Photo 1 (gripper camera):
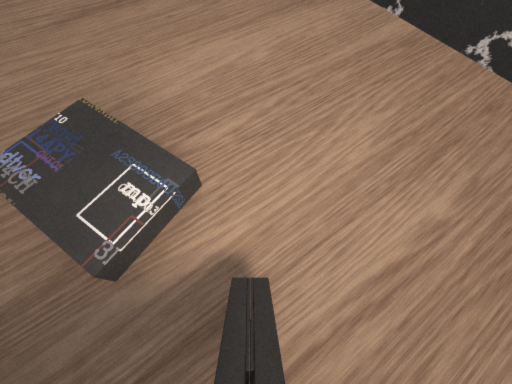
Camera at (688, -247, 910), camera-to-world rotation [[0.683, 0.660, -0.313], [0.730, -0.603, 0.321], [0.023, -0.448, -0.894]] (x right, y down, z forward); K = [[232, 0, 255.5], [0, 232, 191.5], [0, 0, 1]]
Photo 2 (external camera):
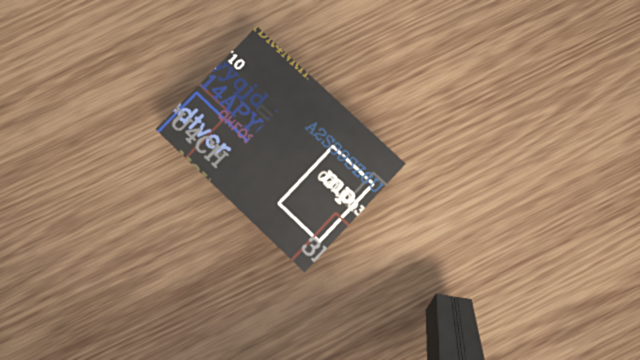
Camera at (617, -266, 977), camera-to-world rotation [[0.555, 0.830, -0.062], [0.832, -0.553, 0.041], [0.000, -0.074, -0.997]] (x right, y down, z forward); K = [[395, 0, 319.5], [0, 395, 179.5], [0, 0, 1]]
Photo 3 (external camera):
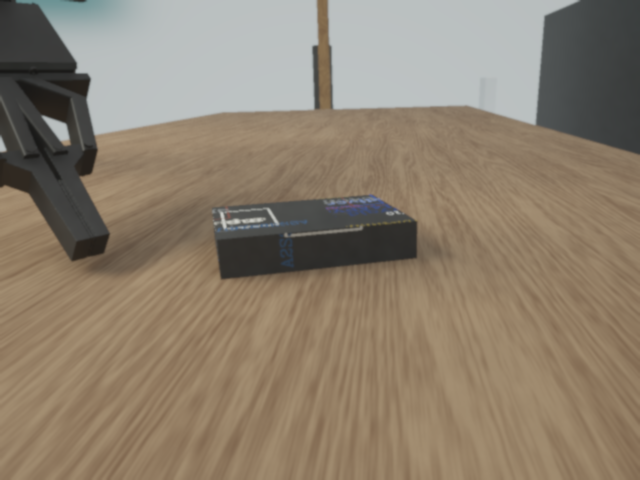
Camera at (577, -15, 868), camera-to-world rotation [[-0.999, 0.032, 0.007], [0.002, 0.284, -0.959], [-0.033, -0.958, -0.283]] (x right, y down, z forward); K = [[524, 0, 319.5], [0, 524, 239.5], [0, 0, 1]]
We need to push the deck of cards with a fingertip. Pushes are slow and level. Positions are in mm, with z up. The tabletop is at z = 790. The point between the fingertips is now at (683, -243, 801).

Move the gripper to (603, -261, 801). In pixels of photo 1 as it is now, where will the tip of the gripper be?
(119, 193)

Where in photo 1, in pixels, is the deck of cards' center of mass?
(97, 178)

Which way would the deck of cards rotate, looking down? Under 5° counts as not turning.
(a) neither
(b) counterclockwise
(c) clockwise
a

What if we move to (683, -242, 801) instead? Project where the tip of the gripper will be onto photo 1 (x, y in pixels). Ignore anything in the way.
(252, 289)

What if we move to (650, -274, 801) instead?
(144, 283)
